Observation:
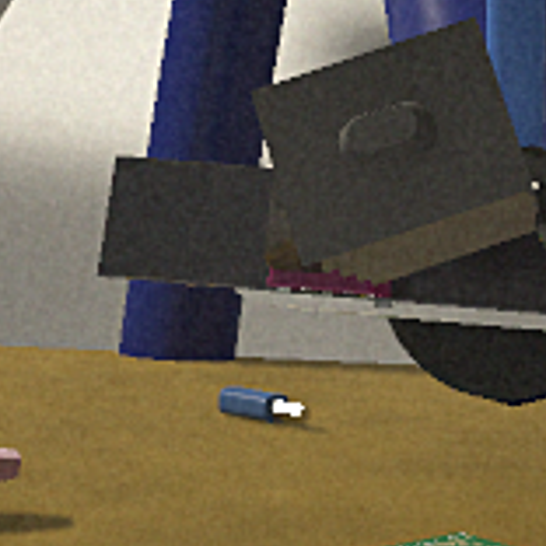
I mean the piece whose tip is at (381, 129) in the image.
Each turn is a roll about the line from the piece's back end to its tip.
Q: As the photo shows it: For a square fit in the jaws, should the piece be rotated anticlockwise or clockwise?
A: clockwise
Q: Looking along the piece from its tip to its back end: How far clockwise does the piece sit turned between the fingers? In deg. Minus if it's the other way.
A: -24
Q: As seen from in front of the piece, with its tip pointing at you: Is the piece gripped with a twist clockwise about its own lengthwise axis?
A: no
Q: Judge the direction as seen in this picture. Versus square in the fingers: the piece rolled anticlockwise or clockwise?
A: anticlockwise
